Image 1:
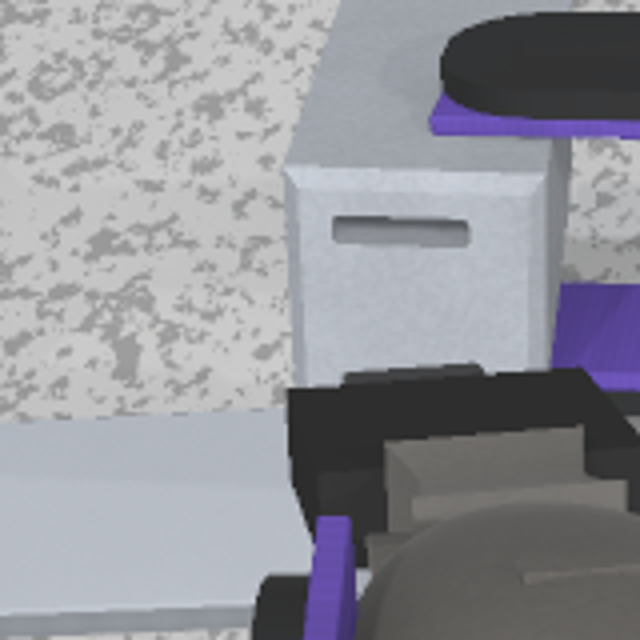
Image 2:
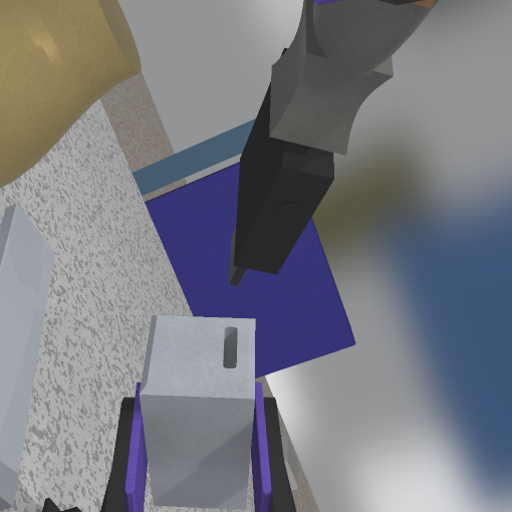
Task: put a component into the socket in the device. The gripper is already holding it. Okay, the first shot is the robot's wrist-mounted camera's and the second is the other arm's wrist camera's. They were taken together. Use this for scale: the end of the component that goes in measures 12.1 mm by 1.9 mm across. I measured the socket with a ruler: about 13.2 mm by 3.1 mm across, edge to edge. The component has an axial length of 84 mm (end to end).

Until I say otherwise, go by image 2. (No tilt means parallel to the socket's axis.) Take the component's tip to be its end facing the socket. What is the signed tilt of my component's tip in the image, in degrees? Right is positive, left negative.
-15°
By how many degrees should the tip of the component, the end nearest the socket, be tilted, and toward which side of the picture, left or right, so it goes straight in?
15° to the right
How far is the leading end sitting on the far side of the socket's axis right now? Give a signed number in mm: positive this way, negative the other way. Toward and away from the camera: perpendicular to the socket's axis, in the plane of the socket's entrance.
-4.0
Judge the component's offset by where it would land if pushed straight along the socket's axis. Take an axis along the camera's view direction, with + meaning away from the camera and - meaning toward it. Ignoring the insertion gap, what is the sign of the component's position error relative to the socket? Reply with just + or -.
-
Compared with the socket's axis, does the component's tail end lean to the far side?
no
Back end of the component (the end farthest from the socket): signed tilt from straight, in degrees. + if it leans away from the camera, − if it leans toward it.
-15°
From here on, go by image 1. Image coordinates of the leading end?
[411, 377]
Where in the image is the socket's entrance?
[400, 231]
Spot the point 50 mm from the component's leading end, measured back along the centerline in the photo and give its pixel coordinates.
[518, 562]
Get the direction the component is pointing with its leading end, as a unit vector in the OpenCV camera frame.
[-0.21, -0.29, 0.94]
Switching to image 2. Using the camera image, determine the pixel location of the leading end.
[234, 261]
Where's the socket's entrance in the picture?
[230, 347]
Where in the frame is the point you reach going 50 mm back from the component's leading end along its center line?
[343, 36]
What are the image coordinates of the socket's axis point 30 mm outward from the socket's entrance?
[234, 241]
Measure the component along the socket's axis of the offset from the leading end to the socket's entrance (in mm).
28.3 mm
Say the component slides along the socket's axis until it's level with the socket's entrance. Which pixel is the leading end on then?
[231, 359]
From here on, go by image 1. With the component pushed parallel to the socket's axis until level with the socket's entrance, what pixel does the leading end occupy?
[442, 230]
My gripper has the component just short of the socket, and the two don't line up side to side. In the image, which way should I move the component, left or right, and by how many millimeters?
Left, 3.9 mm
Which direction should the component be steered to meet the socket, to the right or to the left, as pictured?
It should be steered to the left.
